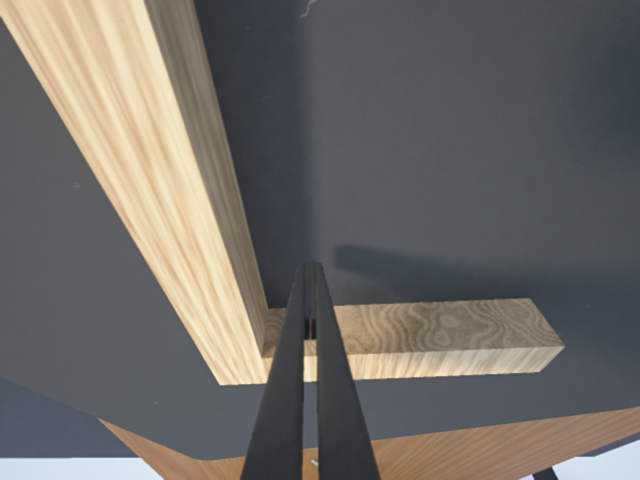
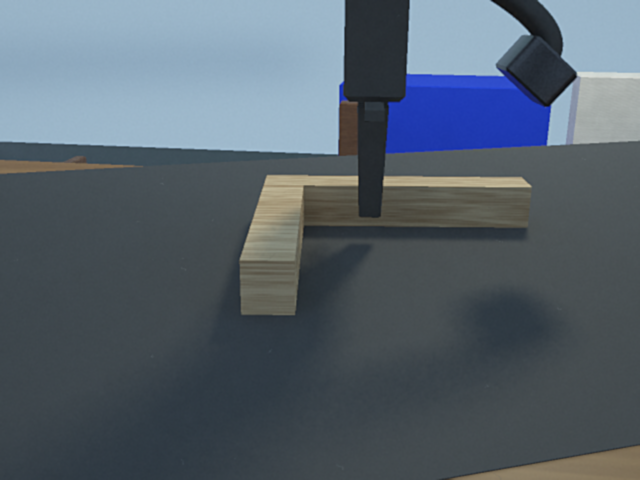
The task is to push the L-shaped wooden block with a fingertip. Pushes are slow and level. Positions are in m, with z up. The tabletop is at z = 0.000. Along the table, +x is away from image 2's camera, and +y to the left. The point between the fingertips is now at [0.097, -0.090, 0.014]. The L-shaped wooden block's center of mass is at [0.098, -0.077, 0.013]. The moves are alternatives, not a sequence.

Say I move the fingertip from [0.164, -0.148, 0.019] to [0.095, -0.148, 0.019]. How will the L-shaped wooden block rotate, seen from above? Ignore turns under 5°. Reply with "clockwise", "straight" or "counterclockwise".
clockwise

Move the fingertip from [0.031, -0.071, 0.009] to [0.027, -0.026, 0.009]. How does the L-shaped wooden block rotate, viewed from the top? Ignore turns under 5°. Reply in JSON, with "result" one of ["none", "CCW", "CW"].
{"result": "CW"}

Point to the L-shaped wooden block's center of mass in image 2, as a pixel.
[347, 216]

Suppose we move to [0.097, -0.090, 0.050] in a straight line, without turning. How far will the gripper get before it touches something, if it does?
All the way

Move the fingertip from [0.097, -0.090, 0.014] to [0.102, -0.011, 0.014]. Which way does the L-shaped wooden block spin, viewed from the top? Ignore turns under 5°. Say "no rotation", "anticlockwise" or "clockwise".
no rotation

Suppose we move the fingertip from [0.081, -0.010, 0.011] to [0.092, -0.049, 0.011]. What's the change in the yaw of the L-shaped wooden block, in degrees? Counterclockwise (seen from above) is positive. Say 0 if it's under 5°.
0
